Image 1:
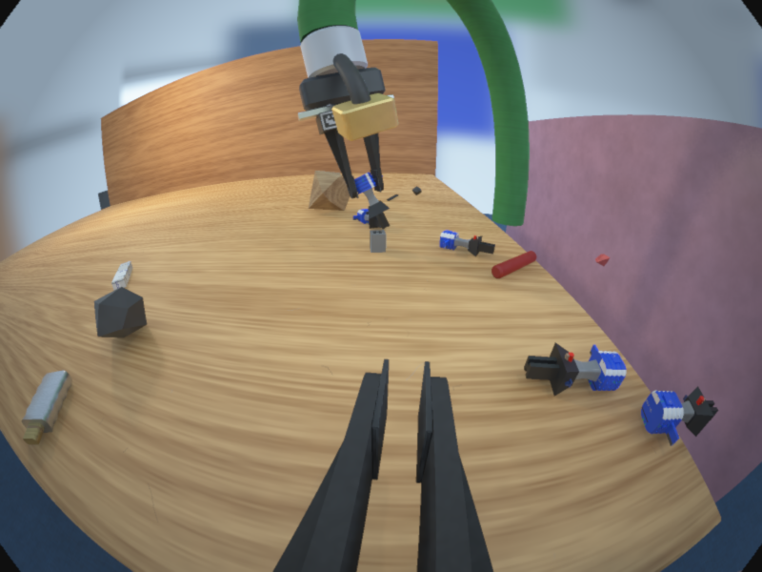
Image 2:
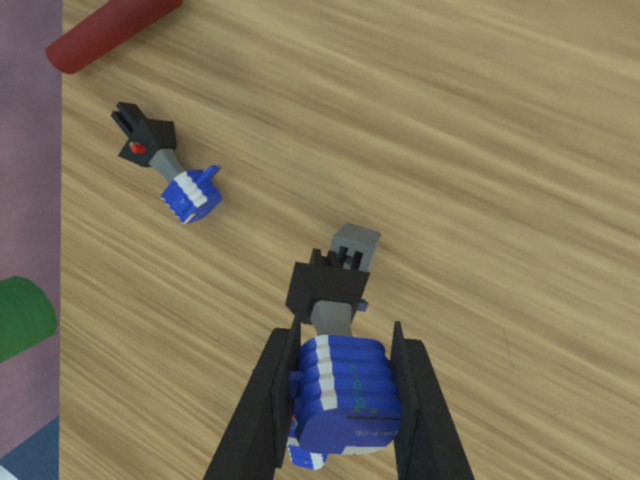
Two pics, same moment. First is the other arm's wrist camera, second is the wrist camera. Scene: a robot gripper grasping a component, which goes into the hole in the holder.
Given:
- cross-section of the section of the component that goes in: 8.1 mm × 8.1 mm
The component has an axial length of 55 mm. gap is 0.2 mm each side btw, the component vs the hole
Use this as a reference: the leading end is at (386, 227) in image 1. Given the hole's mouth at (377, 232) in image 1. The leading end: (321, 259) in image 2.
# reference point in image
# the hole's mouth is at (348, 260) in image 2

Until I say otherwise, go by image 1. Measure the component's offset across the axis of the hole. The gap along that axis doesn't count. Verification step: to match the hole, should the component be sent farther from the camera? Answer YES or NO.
NO
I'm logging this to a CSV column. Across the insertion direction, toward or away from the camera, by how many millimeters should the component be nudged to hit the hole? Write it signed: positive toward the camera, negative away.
1.8
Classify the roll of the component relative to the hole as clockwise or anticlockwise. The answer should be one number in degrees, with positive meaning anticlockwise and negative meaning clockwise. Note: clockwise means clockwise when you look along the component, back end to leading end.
-2
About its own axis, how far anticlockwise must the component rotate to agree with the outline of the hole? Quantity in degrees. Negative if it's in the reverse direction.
2
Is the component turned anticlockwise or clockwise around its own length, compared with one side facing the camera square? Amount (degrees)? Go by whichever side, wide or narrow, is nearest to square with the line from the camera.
Can't tell exactly from this view: probably between 34° clockwise and 21° anticlockwise. I'd look again from closer, or from another side.
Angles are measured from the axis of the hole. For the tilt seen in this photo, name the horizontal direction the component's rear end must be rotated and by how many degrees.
Right, 26°
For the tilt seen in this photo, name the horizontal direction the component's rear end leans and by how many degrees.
Left, 26°
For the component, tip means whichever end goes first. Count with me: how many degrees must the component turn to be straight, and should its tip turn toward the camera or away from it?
5 degrees, away from the camera.
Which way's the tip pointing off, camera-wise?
Toward the camera.
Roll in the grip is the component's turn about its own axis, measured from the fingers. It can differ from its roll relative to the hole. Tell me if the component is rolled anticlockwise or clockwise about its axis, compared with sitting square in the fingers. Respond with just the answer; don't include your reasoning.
clockwise
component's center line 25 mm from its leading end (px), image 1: (374, 204)
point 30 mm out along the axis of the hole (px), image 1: (377, 201)
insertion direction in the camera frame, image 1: [0.00, 0.89, 0.46]
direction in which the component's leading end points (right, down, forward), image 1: [0.44, 0.83, 0.34]
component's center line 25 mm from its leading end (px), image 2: (330, 311)
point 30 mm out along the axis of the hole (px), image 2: (322, 301)
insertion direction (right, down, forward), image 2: [0.31, -0.29, 0.90]
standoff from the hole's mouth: 4.7 mm
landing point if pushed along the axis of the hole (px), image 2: (325, 254)
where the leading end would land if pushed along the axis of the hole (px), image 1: (386, 231)
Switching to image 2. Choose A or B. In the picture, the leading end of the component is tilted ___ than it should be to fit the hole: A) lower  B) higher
B
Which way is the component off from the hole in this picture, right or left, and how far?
Left, 8.3 mm
